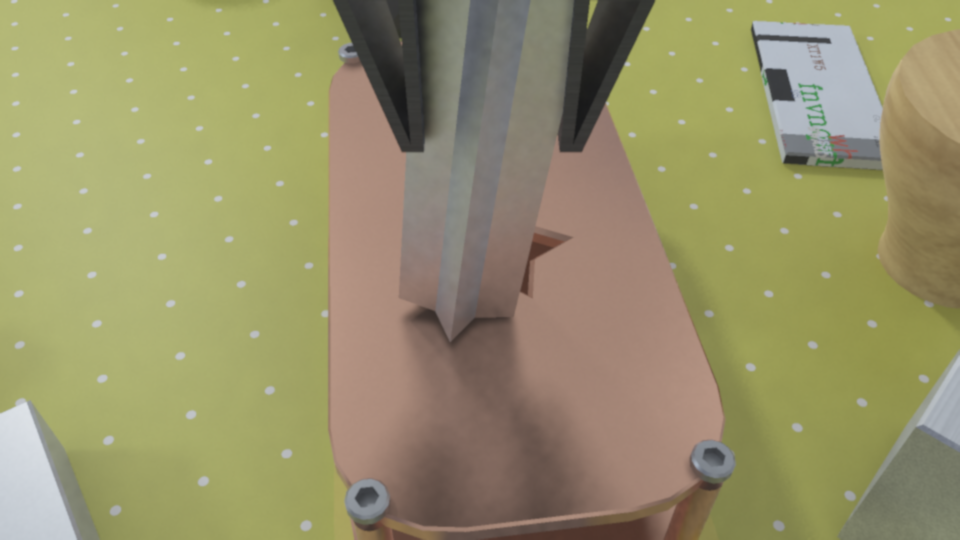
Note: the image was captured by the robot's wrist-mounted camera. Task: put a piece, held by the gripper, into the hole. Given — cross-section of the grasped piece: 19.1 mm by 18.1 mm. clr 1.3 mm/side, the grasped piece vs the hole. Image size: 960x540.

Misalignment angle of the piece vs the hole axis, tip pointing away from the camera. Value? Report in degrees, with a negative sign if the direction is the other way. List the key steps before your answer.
If it were straight, the piece would be seen about 42° from end-on
It's seen about 38° from end-on
Its top leans 42 - 38 = 4° nearer to the camera, so its tip points further from the camera
Answer: +4
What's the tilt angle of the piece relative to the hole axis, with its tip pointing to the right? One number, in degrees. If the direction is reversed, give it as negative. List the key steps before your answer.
Tip at (458, 292)
50 mm back along its center line: (496, 34)
If it were straight, that would be at (451, 17)
The difference has a component of 45.2 px to the right
At about 8.36 px/mm, that's 45.2 / 8.36 = 5.4 mm
Its top leans asin(5.4 / 50) = 6° that way, so its tip points to the left
Answer: -6
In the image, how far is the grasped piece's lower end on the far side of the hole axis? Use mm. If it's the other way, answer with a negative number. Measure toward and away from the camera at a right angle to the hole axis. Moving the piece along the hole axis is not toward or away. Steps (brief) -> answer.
Tip at (458, 292), hole at (495, 244)
Gap along the axis ≈ 1.6 mm
Pushed straight in, it lands at (459, 299)
Its miss has a component of 54.9 px nearer to the camera
Scale that way ≈ 4.23 px/mm
Offset = 54.9 / 4.23 = 13.0 mm
Answer: -13.0
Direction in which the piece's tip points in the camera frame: [-0.11, 0.63, 0.77]
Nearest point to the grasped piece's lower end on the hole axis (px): (495, 237)
